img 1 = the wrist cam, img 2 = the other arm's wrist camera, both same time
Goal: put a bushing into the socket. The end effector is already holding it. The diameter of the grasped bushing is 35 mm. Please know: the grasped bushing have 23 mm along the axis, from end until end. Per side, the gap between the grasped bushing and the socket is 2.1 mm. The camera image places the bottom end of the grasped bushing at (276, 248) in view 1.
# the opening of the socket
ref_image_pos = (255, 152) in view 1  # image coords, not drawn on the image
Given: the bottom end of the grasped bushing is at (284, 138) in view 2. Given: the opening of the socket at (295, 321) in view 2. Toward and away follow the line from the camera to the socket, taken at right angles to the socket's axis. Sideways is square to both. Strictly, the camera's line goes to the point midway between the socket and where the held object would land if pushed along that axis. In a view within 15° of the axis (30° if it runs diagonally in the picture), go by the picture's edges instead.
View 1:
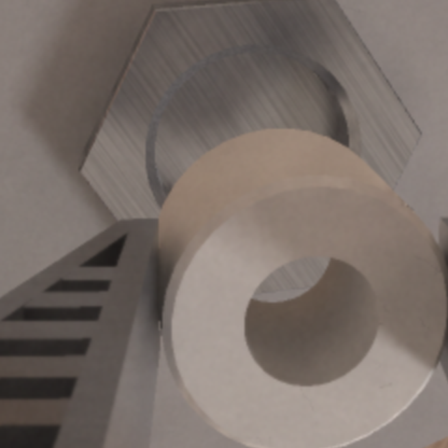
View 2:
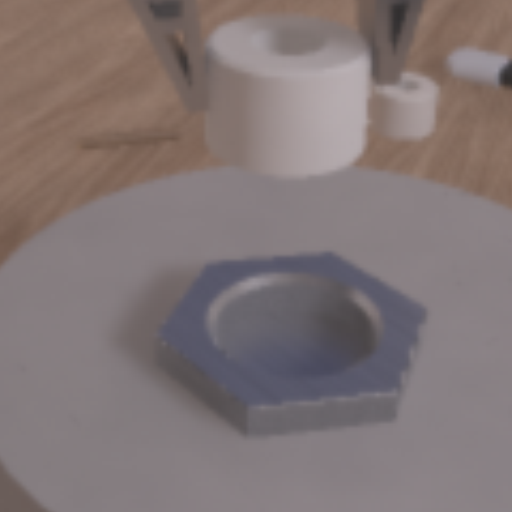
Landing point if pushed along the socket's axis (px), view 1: (229, 152)
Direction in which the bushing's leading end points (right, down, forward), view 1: [-0.15, -0.17, 0.98]
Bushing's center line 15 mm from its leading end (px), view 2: (287, 75)
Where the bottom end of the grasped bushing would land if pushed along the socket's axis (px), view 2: (274, 322)
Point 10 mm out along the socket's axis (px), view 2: (297, 288)
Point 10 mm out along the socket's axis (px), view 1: (263, 167)
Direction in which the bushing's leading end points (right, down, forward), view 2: [0.03, 0.89, 0.45]
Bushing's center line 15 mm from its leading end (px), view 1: (298, 293)
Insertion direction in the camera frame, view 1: [-0.15, -0.17, 0.98]
